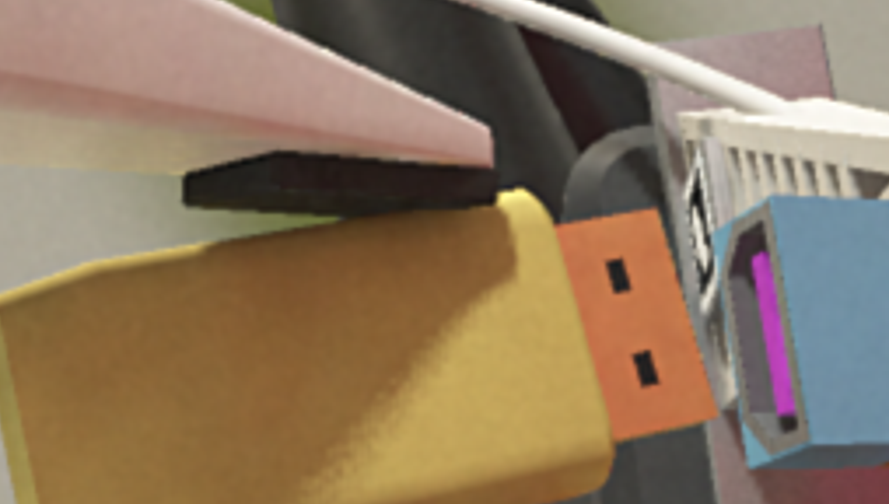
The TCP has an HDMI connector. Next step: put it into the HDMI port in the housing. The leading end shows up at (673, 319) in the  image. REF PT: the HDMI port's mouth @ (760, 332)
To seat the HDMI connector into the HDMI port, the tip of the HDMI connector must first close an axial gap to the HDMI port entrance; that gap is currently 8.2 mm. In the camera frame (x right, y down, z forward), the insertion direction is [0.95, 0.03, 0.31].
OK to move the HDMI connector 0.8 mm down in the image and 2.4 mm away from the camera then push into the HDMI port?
No. Swing the HDMI connector's rear end 11° up in the image, pivoting on its leading end. Twist it 2° counterclockwise, as seen from its rear end. Then make that move, and push it straight in.
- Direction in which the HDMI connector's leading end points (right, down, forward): [0.93, -0.17, 0.32]
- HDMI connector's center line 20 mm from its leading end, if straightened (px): (386, 312)
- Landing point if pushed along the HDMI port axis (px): (780, 321)
